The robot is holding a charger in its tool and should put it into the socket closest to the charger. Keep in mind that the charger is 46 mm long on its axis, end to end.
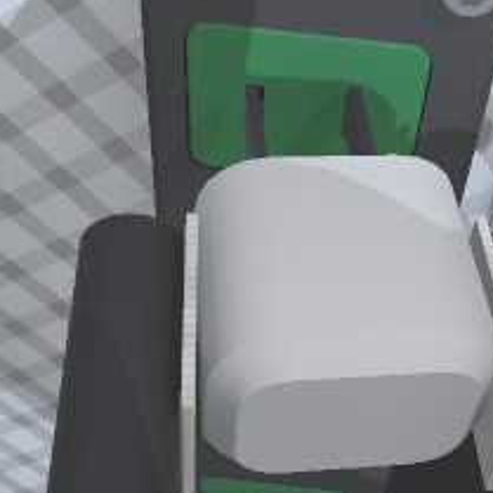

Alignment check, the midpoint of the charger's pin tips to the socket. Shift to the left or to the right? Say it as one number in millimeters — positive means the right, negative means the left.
0.4
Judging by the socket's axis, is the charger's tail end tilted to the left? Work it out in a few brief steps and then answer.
Tip at (300, 103)
30 mm back along its center line: (334, 293)
If it were straight, that would be at (273, 290)
The difference has a component of 60.5 px to the right
At about 9.61 px/mm, that's 60.5 / 9.61 = 6.3 mm
Its tail end leans asin(6.3 / 30) = 12° that way, so its tip points to the left
Answer: no
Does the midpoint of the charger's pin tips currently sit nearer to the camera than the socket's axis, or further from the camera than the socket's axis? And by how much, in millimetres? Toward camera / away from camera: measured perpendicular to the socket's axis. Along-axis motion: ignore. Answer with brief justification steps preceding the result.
Tip at (300, 103), socket at (303, 111)
Gap along the axis ≈ 2.6 mm
Pushed straight in, it lands at (302, 90)
Its miss has a component of 20.9 px nearer to the camera
Scale that way ≈ 5.98 px/mm
Offset = 20.9 / 5.98 = 3.5 mm
Answer: 3.5 mm nearer
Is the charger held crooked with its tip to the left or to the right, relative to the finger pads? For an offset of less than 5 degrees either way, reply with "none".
none
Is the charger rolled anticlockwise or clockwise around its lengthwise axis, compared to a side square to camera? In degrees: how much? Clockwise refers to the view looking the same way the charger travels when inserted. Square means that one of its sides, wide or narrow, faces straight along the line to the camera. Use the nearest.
12 degrees clockwise
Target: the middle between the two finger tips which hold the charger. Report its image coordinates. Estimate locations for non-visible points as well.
(331, 265)
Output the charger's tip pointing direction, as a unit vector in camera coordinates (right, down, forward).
[-0.13, -0.73, 0.67]
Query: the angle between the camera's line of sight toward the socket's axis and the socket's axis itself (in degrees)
41
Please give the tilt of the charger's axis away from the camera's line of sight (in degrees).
42
